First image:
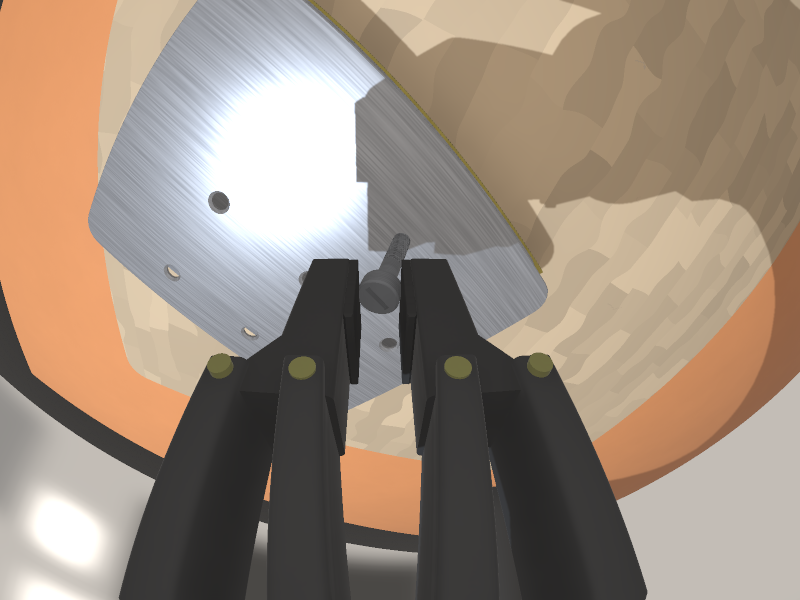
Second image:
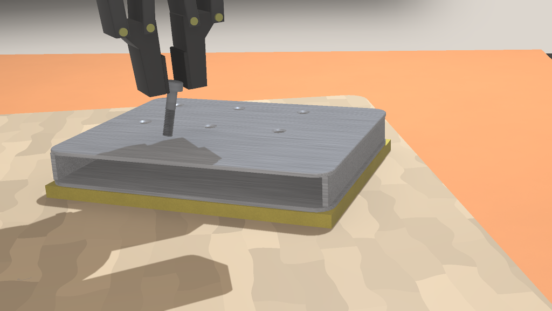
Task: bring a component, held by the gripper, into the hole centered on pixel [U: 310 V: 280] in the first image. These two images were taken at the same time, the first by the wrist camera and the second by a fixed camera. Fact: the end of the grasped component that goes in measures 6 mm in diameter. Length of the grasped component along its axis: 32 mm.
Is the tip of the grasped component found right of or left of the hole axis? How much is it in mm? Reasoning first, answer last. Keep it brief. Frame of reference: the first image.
Tip at x=401, y=240, hole at x=310, y=280
Gap along the axis ≈ 4.7 mm
Pushed straight in, it lands at x=401, y=233
Its miss has a component of 79.6 px right
Scale that way ≈ 2.73 px/mm
Offset = 79.6 / 2.73 = 29.2 mm
Final answer: right, 29.2 mm
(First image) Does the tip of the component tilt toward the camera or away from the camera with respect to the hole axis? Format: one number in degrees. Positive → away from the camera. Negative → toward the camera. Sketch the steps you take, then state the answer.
If it were straight, the component would be seen about 29° from end-on
It's seen about 31° from end-on
Its tail end leans 31 - 29 = 2° away from the camera, so its tip points toward the camera
Final answer: -2
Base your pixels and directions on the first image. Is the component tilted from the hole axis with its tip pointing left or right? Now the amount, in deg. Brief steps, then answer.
Tip at x=401, y=240
30 mm back along its center line: x=379, y=294
If it were straight, that would be at x=402, y=295
The difference has a component of 22.0 px left
At about 3.79 px/mm, that's 22.0 / 3.79 = 5.8 mm
Its tail end leans asin(5.8 / 30) = 11° that way, so its tip points right
Final answer: right, 11°
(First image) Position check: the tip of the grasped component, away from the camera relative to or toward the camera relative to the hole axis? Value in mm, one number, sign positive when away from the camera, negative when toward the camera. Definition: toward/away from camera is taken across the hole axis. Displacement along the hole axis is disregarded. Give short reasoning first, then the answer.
The first image: tip at x=401, y=240, hole at x=310, y=280
The second image: tip at x=167, y=135, hole at x=209, y=126
Let g be the gap along the axis, d the offset away from the first image's camera, and s the offset to the right in the first image
s ≈ 29.1 mm
In the first image it looks -23.2 mm out along the axis: 0.62 g + 0.77 d - 0.14 s = -23.2
In the second image it looks -3.9 mm out along the axis: 0.97 g + 0.26 d - 0.04 s = -3.9
Solving: g = 4.9 mm, d = -28.8 mm
Final answer: -28.8
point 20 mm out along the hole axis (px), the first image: x=297, y=314
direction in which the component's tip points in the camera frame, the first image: [0.23, -0.60, 0.77]
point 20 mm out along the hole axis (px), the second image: x=207, y=95
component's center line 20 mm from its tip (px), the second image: x=171, y=101
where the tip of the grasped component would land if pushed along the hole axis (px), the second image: x=168, y=143
